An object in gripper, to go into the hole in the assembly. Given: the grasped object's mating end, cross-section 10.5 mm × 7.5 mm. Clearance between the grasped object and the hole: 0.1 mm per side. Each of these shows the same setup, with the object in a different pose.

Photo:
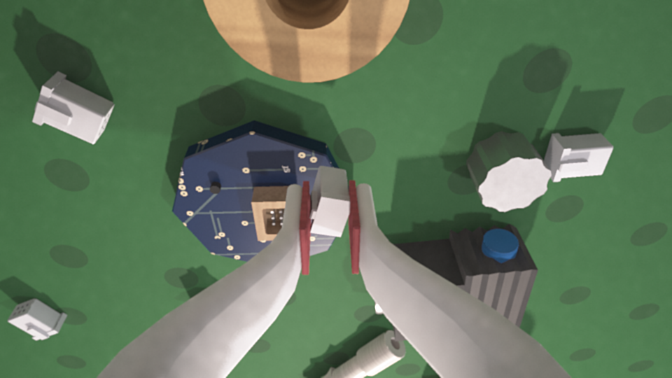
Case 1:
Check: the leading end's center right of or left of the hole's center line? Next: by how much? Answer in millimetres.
Right, 14.3 mm
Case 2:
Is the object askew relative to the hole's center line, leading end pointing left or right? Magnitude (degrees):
Left, 1°
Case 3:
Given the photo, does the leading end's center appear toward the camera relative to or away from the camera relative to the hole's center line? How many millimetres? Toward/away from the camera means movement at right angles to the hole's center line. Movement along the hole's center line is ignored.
Toward, 16.2 mm
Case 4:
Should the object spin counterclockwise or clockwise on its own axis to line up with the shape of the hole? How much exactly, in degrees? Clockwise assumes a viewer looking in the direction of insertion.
Counterclockwise, 15°
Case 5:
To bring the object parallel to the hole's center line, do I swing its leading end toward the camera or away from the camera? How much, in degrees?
Toward, 2°
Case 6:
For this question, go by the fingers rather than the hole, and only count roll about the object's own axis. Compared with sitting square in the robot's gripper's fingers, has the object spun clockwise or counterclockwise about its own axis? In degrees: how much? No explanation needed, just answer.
Clockwise, 15°
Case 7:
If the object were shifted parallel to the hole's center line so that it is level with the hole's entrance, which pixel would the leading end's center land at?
(328, 181)

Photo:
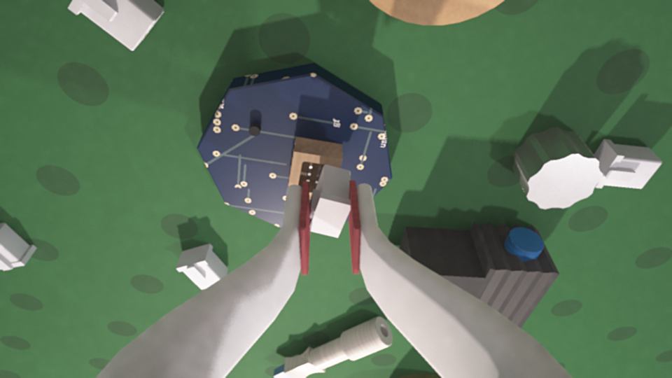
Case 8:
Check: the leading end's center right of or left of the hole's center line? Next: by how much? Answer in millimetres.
Right, 5.2 mm
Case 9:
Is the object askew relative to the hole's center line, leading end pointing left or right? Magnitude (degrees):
Right, 3°
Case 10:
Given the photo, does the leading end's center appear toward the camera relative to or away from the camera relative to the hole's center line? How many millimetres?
Away, 0.4 mm
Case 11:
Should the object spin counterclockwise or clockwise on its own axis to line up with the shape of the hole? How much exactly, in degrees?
Counterclockwise, 5°
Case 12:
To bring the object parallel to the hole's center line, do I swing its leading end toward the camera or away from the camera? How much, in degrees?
0°
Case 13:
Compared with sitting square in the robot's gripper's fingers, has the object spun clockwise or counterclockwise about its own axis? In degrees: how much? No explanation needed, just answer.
Clockwise, 16°
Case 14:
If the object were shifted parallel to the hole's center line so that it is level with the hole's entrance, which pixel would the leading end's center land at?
(332, 180)

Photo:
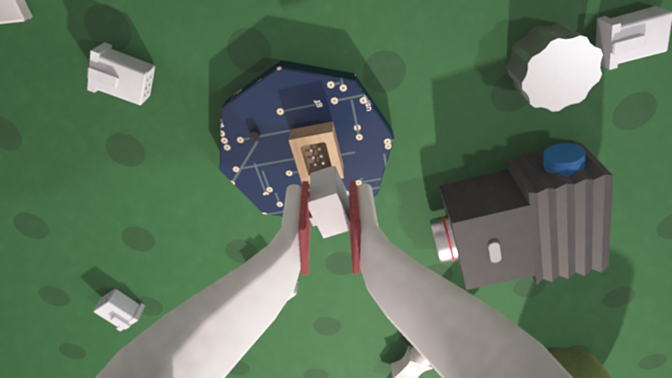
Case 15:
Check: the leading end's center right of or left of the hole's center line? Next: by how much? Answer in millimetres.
Right, 4.0 mm
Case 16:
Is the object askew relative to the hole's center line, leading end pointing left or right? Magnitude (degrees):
Left, 2°
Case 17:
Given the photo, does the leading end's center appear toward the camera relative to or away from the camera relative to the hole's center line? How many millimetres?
Away, 0.8 mm
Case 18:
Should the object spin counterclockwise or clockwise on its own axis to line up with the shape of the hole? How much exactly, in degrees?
Clockwise, 8°
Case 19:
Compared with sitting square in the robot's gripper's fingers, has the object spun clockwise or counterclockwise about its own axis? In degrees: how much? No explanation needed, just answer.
Counterclockwise, 20°
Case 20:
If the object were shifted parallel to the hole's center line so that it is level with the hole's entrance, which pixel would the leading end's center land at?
(330, 163)

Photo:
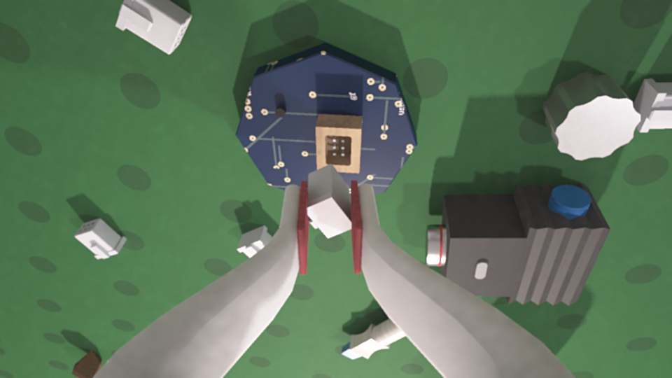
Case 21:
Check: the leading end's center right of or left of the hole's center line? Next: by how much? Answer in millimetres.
Left, 1.2 mm
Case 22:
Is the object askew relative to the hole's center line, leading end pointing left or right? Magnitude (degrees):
Left, 7°
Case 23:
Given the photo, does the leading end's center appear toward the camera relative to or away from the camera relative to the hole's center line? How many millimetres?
Away, 1.5 mm
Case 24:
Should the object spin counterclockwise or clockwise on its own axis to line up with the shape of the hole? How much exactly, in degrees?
Clockwise, 29°
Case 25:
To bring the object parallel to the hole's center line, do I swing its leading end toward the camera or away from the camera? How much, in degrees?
Toward, 1°
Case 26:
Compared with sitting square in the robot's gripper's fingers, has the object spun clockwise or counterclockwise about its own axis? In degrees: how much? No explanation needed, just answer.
Counterclockwise, 29°
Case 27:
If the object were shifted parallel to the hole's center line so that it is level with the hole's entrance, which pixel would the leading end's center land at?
(333, 154)
